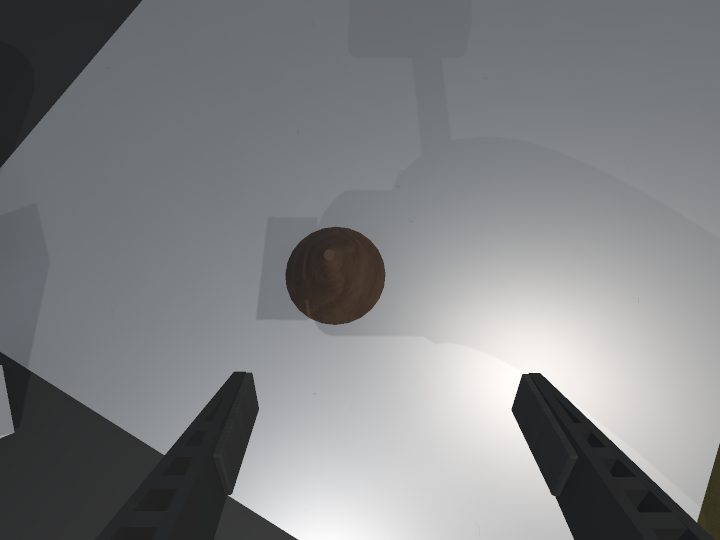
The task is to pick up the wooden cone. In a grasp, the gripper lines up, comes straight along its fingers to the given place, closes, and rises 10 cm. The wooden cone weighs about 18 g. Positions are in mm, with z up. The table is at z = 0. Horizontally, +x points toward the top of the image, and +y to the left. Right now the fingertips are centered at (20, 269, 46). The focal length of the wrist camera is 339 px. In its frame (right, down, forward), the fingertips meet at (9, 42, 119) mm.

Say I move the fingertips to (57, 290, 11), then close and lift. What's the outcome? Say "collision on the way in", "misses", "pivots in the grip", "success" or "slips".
slips

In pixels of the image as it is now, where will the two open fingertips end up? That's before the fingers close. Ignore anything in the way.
(238, 298) and (430, 299)

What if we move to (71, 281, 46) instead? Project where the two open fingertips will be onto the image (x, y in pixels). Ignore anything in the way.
(233, 250) and (471, 251)

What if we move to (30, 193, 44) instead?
(469, 362) and (719, 363)

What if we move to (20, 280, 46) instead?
(224, 390) and (484, 391)

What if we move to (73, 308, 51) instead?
(156, 242) and (402, 244)

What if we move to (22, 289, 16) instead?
(231, 376) and (440, 377)

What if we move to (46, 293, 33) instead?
(210, 317) and (435, 319)
